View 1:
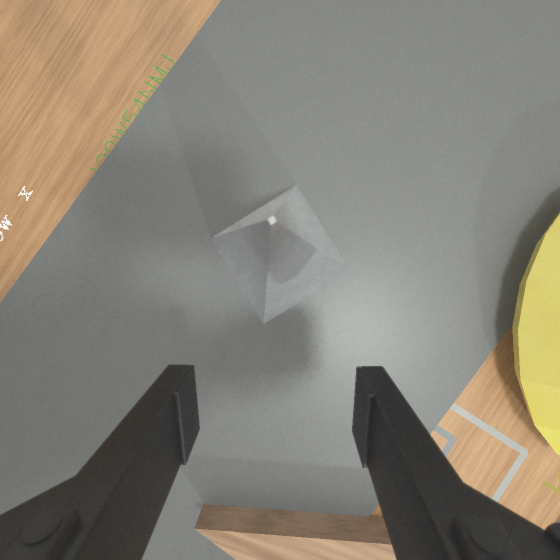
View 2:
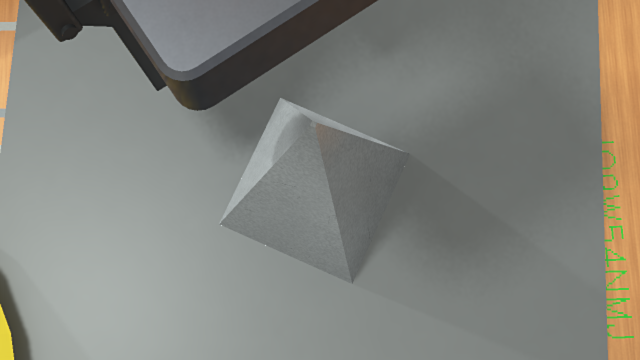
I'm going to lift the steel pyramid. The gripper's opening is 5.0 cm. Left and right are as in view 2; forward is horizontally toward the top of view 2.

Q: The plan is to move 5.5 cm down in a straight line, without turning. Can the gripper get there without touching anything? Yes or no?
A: Yes
